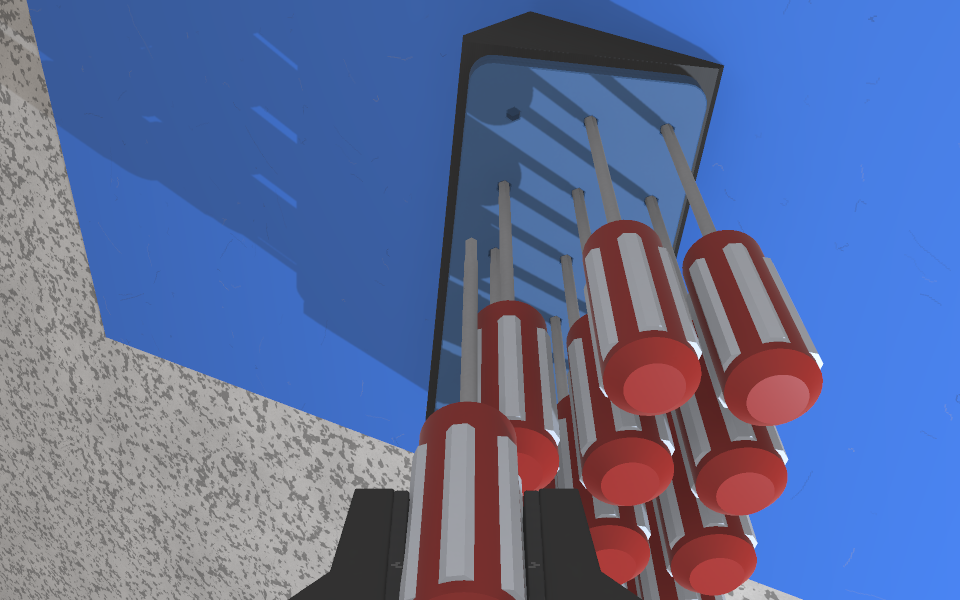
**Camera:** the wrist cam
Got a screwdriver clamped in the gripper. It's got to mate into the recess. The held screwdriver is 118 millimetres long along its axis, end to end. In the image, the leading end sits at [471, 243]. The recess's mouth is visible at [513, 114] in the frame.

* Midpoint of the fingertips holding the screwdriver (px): [466, 510]
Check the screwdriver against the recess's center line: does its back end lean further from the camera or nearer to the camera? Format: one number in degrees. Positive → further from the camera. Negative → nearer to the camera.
-3
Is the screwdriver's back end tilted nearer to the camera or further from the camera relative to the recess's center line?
Nearer
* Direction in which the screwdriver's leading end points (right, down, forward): [0.00, -0.49, 0.87]
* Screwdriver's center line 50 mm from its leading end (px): [469, 361]
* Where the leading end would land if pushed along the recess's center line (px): [473, 167]
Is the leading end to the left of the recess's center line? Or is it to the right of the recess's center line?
Left
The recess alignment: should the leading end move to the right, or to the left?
Right
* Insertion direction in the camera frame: [0.01, -0.53, 0.85]
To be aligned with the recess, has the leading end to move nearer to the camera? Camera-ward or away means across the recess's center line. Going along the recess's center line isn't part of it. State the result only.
Yes
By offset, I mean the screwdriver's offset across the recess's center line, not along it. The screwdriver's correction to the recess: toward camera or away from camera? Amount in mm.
Toward camera, 15.0 mm.
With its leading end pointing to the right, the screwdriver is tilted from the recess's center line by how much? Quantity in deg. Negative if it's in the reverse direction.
0
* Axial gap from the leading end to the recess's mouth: 41.9 mm
